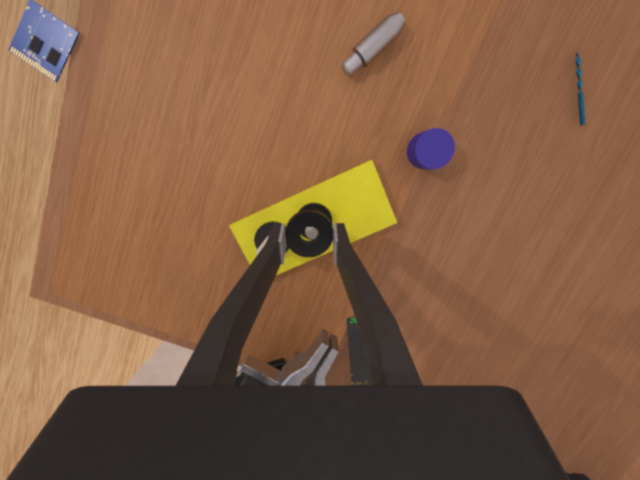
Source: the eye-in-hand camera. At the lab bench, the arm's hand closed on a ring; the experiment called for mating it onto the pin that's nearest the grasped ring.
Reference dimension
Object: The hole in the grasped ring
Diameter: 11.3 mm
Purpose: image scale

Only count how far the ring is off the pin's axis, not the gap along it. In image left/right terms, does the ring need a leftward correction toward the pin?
No
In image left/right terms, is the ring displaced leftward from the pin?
Yes
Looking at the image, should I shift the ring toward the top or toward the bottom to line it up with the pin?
Shift it toward the bottom of the image.
